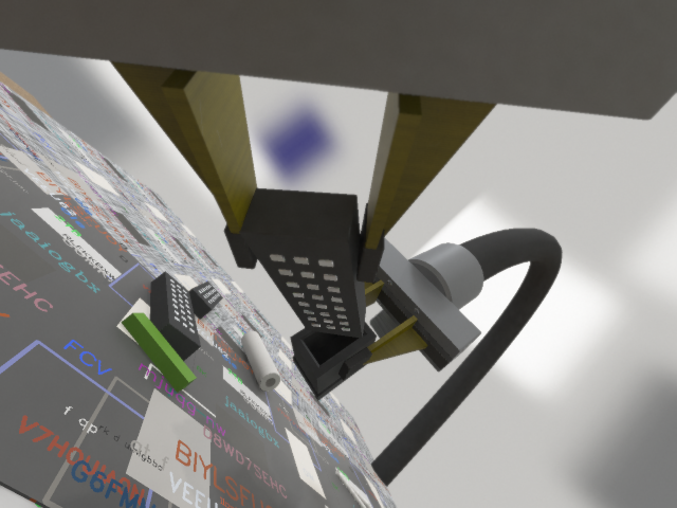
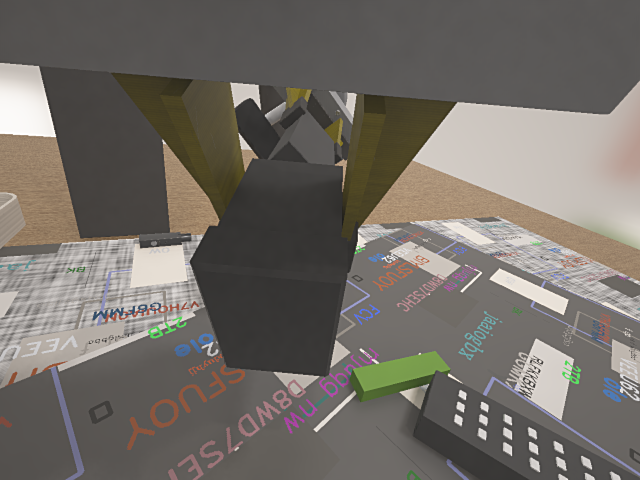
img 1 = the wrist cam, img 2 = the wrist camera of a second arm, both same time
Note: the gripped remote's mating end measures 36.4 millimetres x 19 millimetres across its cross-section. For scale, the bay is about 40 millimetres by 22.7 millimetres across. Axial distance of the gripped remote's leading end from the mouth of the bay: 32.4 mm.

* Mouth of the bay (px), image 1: x=333, y=336
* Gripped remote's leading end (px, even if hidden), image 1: x=336, y=320
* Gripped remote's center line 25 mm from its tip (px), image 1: x=332, y=306
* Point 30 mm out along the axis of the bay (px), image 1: x=334, y=319
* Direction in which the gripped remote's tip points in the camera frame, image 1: [0.10, 0.49, 0.87]
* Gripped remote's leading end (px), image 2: x=300, y=178
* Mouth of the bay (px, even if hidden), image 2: x=297, y=215
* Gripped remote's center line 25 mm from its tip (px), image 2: x=304, y=164
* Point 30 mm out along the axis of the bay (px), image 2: x=304, y=181
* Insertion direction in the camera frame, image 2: [-0.07, 0.67, -0.74]
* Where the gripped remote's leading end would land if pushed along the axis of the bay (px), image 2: x=292, y=215
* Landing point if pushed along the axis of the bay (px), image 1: x=335, y=338
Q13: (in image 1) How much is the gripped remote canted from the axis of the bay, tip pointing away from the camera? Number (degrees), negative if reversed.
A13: +8
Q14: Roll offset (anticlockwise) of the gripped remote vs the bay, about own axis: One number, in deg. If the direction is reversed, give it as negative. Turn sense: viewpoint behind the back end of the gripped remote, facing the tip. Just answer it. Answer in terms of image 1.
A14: -46
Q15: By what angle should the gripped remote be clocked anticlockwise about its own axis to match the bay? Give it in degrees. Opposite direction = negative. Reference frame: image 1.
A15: +46
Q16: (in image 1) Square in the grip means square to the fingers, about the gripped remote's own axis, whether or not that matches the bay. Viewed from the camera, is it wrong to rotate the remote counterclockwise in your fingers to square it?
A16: No
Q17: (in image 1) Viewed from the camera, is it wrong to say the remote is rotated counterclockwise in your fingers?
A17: Yes
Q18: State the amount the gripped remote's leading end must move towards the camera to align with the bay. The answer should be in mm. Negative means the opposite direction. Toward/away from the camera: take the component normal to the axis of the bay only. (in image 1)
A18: -2
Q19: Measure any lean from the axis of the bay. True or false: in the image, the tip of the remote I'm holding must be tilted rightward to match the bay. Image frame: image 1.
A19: False
